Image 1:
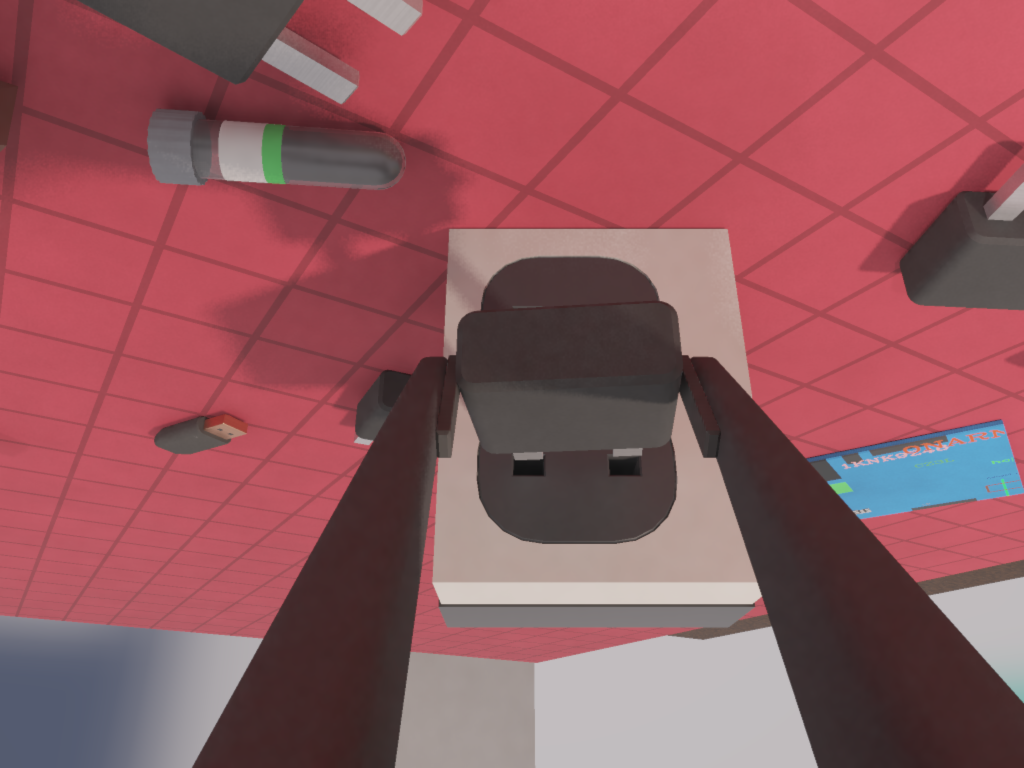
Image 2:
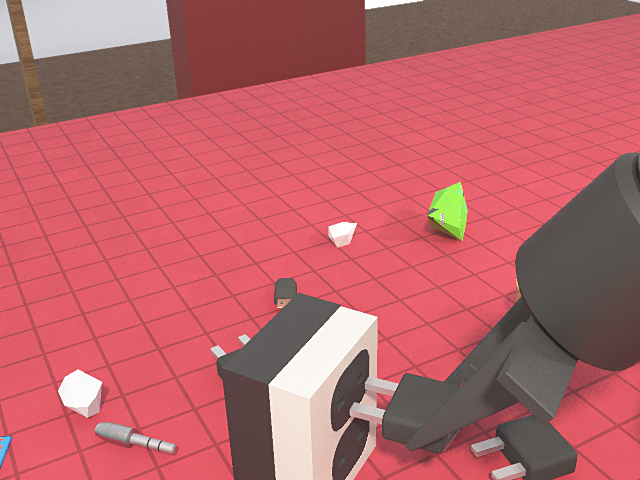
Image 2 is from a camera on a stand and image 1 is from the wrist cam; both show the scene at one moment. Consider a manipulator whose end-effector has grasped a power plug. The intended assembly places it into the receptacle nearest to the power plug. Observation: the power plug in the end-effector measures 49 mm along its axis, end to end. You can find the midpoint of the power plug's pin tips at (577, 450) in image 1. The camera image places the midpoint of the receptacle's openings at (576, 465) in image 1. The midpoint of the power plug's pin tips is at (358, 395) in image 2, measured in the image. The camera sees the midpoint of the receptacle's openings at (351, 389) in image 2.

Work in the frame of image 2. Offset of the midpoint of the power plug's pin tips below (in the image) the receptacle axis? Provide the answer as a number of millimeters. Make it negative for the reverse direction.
1.4
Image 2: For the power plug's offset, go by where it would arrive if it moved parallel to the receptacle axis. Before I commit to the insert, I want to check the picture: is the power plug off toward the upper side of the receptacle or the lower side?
It's off toward the lower side in the picture.
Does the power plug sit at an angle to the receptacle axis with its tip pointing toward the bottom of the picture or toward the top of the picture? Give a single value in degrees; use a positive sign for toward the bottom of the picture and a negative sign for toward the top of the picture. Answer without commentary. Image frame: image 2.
4
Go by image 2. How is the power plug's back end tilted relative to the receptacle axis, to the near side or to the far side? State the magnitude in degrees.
4 degrees to the far side
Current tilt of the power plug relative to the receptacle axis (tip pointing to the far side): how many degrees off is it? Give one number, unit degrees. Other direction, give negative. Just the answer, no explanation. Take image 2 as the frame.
-4
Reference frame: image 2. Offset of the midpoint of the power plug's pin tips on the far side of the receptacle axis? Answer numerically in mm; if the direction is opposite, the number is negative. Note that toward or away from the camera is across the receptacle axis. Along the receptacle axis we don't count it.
1.3
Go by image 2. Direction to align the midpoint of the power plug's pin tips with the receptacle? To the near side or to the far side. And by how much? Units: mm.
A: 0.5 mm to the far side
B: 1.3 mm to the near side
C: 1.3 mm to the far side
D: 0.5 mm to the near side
B
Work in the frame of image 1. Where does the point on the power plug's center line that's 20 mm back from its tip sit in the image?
(573, 413)
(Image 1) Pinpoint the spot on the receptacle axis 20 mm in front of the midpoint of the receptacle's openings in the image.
(582, 430)
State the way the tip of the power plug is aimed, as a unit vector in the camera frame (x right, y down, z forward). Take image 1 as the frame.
[0.10, 0.45, 0.89]
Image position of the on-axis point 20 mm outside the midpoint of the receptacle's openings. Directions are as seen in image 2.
(386, 401)
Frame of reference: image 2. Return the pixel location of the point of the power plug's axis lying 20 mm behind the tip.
(395, 404)
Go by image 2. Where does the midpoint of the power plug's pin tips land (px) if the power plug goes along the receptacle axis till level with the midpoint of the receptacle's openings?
(351, 392)
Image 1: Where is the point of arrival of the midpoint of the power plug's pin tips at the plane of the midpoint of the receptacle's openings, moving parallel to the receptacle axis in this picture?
(576, 457)
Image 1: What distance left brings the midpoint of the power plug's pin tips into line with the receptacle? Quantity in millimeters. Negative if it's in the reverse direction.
-0.3
